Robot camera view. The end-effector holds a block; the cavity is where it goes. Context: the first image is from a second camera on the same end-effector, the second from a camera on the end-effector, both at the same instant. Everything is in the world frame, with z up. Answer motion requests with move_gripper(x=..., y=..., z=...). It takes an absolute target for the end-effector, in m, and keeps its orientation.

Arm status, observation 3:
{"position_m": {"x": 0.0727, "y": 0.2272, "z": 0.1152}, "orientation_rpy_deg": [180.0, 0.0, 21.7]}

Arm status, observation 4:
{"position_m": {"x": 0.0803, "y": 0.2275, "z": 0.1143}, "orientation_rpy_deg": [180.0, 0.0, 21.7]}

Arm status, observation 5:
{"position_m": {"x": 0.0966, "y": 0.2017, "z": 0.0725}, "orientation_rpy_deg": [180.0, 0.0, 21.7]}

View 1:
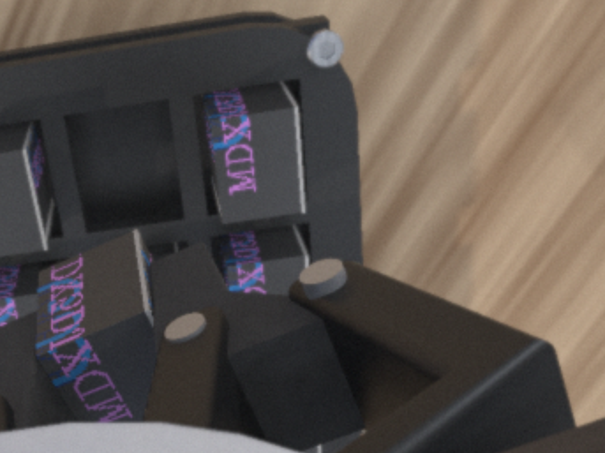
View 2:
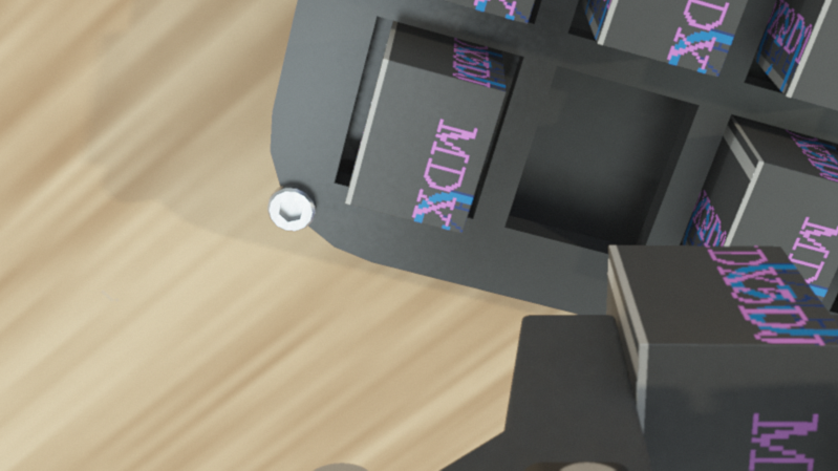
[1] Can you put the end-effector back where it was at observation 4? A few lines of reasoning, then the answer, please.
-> Now at {"x": 0.0966, "y": 0.2017, "z": 0.0725}
Move by {"x": -0.0163, "y": 0.0258, "z": 0.0418}
x: 0.0966 - 0.0163 = 0.0803
y: 0.2017 + 0.0258 = 0.2275
z: 0.0725 + 0.0418 = 0.1143
=> move_gripper(x=0.0803, y=0.2275, z=0.1143)
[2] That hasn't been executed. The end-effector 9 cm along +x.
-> move_gripper(x=0.1866, y=0.2017, z=0.0725)
